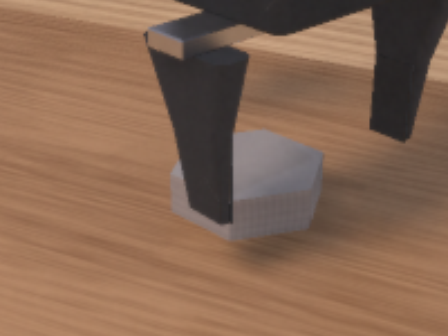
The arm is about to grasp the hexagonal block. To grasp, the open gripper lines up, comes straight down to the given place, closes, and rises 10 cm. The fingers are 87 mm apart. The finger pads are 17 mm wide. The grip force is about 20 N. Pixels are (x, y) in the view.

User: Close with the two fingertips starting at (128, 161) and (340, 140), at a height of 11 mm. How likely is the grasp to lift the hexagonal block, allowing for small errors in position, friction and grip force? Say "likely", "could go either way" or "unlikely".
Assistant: could go either way
